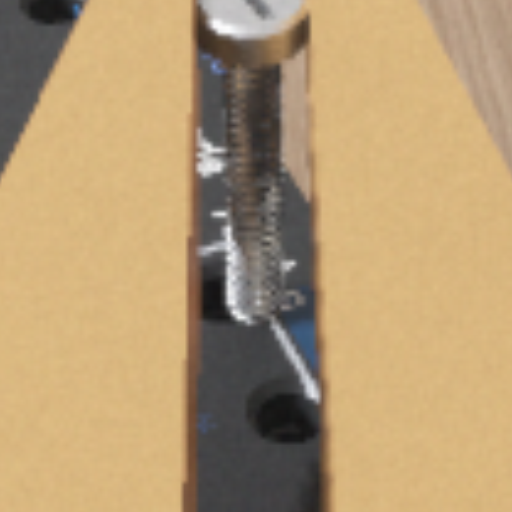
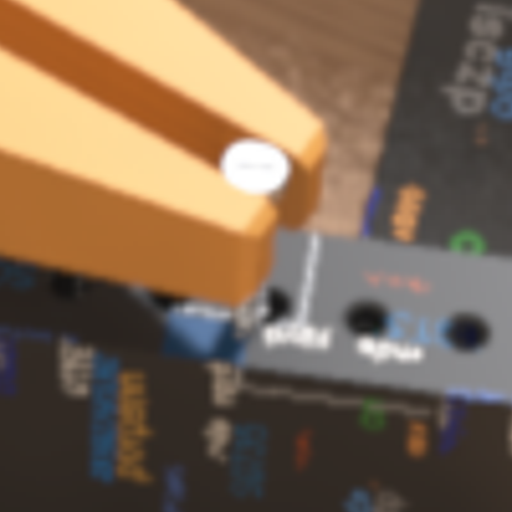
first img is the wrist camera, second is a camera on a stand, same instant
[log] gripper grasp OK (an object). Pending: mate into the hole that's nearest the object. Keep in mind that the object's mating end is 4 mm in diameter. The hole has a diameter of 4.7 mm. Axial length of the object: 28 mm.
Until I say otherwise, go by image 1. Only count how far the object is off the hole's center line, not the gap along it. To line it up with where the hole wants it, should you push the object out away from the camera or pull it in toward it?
Push out
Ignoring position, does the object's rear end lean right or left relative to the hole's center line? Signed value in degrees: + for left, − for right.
0
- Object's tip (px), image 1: [256, 305]
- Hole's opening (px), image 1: [223, 291]
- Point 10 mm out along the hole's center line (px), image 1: [219, 187]
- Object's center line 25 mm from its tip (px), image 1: [251, 29]
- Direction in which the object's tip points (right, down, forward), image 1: [0.04, 0.82, 0.57]
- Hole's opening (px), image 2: [267, 306]
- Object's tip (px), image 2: [246, 313]
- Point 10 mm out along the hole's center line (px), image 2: [270, 254]
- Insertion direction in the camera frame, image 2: [-0.03, 0.48, 0.88]
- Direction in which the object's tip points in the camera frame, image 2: [-0.03, 0.48, 0.88]
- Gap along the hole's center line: 0.1 mm
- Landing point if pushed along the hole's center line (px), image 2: [246, 313]
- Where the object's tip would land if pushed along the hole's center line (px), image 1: [256, 307]
